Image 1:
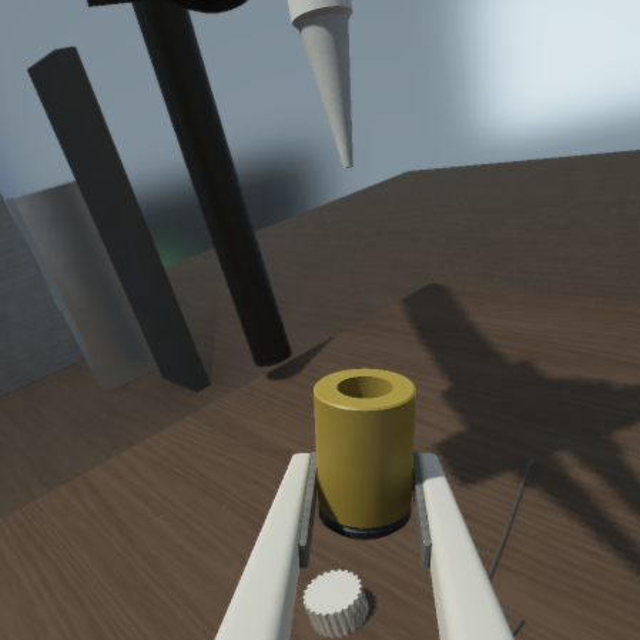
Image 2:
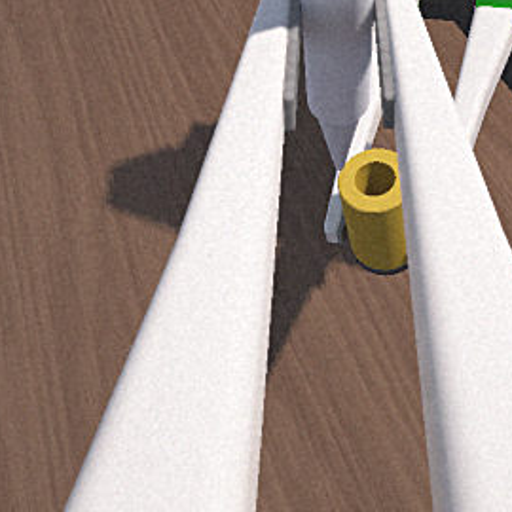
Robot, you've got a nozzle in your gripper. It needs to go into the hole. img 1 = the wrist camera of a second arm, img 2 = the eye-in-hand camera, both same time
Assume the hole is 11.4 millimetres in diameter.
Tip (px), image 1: (348, 167)
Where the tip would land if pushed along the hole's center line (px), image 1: (350, 344)
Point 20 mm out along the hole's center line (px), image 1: (364, 288)
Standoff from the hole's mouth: 3.9 cm

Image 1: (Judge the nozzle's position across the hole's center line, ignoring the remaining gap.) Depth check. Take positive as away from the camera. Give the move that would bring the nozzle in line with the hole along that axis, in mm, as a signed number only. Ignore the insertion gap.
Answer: -26

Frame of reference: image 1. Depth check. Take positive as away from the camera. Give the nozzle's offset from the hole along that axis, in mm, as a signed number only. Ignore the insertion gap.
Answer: +26
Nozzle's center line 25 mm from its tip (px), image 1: (324, 31)
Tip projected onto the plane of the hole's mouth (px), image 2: (362, 267)

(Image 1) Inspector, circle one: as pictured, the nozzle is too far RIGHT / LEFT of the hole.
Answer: Left

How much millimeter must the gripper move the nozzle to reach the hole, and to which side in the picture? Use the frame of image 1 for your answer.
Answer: 3 mm to the right

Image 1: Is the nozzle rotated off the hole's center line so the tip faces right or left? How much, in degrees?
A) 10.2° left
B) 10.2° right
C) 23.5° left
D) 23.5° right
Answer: B

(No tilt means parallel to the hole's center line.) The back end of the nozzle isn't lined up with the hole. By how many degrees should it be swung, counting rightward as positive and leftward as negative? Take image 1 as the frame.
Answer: +10.2°

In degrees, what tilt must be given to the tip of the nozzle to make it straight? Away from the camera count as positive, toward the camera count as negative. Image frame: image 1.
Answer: +8.0°

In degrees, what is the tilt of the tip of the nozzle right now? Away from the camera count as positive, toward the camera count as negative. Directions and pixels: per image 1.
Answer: -8.0°
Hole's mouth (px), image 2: (375, 178)
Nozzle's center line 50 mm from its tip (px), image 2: (337, 25)
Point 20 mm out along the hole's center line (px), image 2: (365, 129)
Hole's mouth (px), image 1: (364, 386)
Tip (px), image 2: (339, 166)
